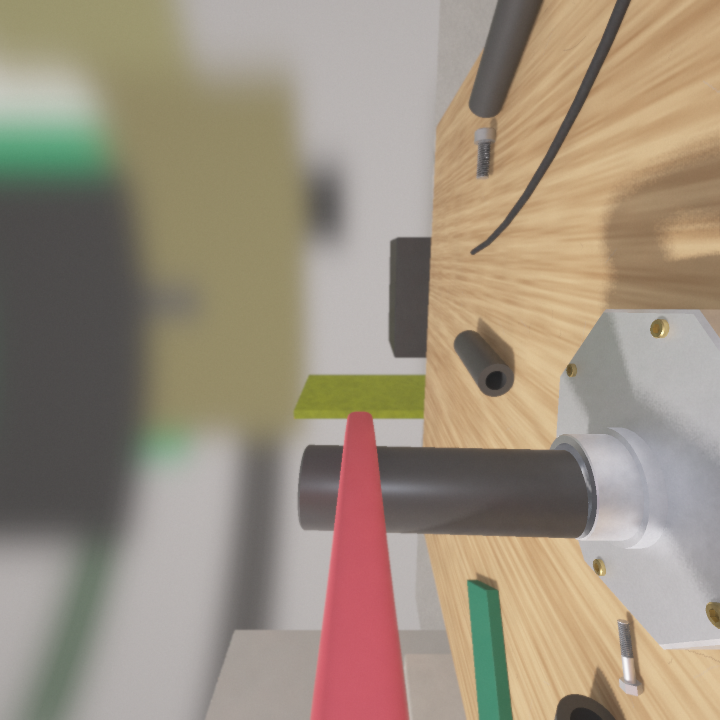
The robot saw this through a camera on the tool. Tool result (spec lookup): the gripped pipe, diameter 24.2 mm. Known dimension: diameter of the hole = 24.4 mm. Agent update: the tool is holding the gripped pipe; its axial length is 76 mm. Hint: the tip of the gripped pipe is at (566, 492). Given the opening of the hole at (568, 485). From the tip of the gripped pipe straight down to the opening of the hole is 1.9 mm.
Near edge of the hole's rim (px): (590, 484)
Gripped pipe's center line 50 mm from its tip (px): (392, 488)
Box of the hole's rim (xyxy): [549, 443, 591, 530]
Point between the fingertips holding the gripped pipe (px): (360, 466)
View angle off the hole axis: 64 degrees
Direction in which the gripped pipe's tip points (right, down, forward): [1.00, 0.01, -0.05]
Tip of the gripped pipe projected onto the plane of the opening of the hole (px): (573, 492)
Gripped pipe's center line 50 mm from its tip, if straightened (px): (393, 492)
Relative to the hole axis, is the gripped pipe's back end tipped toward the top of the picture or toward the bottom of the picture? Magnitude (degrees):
Up, 1 degree
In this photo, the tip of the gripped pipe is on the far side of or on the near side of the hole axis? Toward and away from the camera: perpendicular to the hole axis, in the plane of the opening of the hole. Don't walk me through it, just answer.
Near side
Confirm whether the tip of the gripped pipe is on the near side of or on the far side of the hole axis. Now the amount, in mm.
Near side, 2 mm
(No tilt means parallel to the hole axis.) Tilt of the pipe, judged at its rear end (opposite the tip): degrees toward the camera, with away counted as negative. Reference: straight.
-2°
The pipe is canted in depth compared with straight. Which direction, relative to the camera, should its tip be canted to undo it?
Away from the camera
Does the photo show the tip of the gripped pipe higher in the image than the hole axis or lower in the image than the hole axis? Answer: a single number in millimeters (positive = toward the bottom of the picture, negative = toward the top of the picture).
2
